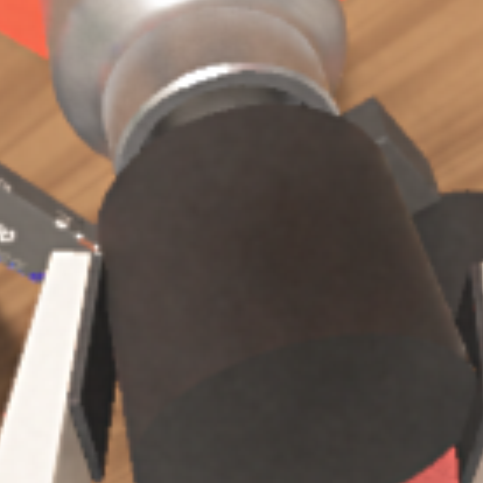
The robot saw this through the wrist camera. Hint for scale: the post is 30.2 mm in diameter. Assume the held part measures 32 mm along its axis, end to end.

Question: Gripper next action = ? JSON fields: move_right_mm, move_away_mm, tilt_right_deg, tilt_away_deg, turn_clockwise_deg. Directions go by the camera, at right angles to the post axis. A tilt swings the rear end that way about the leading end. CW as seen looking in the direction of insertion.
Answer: {"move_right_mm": 0.3, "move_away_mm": 0.4, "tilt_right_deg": 1, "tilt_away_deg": 0, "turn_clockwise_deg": 0}

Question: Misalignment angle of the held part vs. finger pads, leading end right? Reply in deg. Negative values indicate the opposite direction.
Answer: -14
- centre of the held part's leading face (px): (247, 218)
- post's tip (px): (232, 160)
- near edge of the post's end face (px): (207, 77)
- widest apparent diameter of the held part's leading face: 301 px
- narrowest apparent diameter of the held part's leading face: 201 px
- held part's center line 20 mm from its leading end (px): (284, 350)
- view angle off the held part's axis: 48°
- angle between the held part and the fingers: 14°
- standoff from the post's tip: 10.6 mm
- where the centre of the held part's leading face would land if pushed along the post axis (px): (229, 159)
